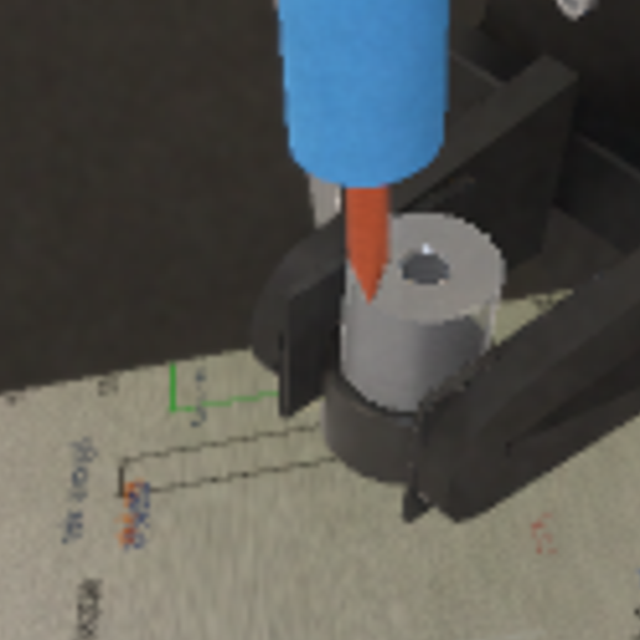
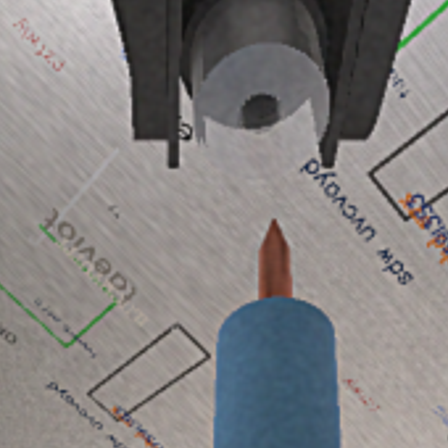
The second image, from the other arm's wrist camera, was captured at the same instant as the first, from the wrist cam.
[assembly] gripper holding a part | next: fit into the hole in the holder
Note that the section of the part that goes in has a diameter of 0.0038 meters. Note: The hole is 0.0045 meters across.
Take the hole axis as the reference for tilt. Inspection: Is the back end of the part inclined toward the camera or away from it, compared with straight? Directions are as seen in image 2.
The back end is inclined 3° away from the camera.
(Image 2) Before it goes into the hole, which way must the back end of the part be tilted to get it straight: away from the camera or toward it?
The back end must be tilted 3° toward the camera.
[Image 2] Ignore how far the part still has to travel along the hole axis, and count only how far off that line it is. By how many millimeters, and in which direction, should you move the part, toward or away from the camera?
11 mm toward the camera
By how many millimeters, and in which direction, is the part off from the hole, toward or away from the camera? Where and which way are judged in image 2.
11 mm away from the camera
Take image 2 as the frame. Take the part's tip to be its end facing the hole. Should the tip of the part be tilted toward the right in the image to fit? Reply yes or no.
no
